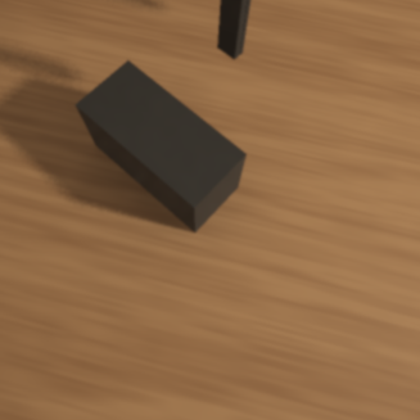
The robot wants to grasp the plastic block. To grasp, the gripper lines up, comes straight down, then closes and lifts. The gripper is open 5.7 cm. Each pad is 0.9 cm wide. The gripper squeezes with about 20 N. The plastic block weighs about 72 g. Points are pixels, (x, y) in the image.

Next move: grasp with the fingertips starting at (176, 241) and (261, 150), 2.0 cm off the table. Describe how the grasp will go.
It's held firmly, and lifts cleanly.
